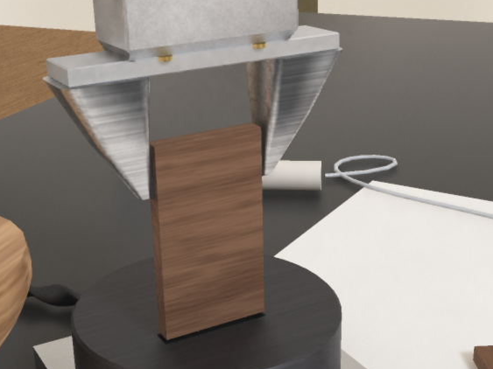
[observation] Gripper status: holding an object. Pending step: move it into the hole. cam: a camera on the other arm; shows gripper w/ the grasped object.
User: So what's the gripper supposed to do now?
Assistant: It's lined up and straight, so guide it straight in.
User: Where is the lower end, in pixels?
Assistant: (212, 321)
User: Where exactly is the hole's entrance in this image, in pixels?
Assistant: (212, 324)
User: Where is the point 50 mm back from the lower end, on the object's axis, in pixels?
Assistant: (207, 197)
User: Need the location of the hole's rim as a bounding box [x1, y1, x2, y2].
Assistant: [158, 307, 264, 343]
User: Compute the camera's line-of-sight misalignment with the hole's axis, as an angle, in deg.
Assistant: 60.4°
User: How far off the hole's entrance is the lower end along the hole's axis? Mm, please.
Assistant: 1.3 mm
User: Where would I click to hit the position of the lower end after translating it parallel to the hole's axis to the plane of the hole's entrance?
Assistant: (212, 324)
